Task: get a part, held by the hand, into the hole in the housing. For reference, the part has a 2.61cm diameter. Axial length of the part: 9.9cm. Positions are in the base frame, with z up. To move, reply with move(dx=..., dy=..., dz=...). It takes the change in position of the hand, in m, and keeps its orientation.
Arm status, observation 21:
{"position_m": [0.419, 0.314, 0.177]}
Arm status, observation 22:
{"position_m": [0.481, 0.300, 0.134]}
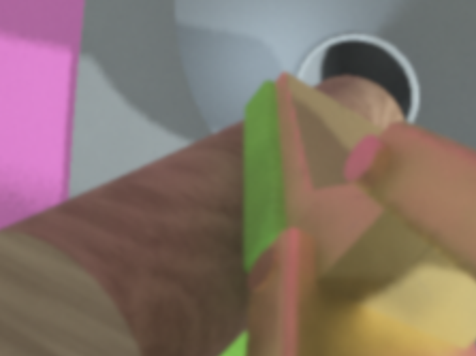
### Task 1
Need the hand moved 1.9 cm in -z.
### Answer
move(dx=0.000, dy=0.000, dz=-0.019)
